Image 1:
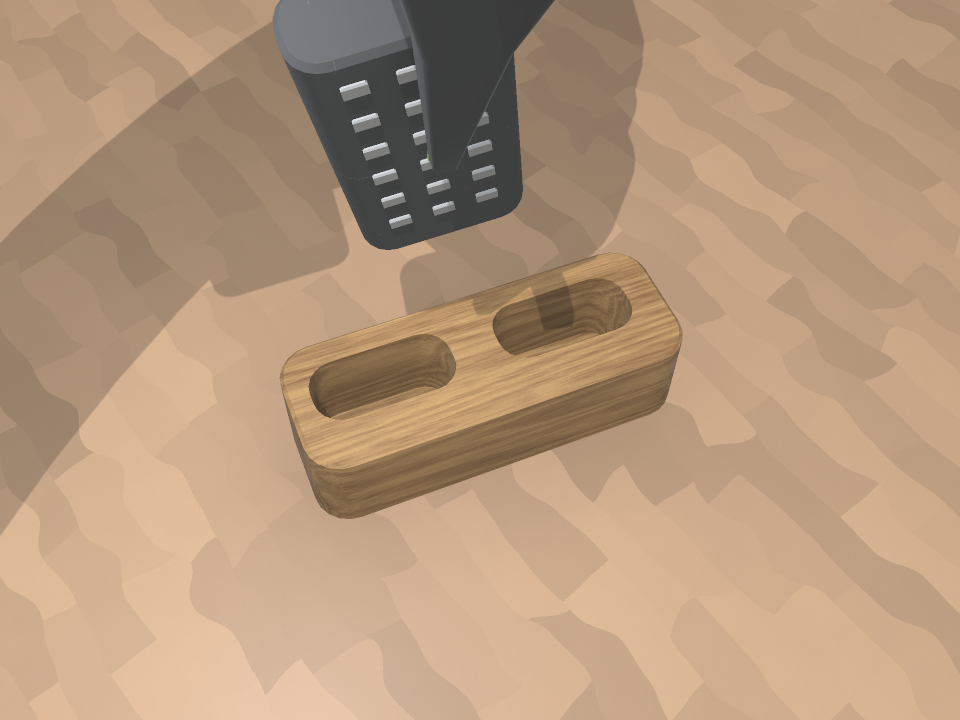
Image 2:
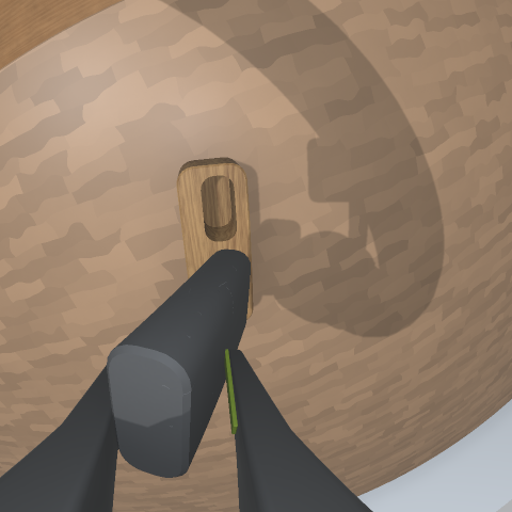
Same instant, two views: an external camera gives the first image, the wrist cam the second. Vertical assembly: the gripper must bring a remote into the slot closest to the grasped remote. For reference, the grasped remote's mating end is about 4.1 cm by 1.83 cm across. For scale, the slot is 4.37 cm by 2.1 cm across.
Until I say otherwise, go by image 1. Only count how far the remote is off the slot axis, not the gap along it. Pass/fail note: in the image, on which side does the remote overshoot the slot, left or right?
Right

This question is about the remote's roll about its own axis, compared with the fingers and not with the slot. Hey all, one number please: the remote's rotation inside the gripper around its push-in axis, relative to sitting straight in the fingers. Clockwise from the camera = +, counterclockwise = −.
2°

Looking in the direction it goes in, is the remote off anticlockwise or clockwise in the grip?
clockwise

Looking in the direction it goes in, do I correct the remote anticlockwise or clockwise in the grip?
anticlockwise

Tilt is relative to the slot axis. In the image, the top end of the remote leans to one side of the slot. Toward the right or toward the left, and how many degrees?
Toward the left, 6°

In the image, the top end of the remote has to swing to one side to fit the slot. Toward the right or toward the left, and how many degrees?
Toward the right, 6°

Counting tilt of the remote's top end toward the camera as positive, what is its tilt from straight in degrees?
19°

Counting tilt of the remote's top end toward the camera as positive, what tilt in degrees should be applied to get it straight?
-19°

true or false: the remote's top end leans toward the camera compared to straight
true

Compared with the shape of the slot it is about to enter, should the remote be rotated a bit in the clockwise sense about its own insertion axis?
No

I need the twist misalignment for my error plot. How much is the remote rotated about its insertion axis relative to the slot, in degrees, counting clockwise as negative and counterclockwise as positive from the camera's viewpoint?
-6°

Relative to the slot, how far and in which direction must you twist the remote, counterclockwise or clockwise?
Twist it 6° counterclockwise.

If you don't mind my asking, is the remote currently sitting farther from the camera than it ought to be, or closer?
farther

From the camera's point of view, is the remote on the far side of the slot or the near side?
The far side
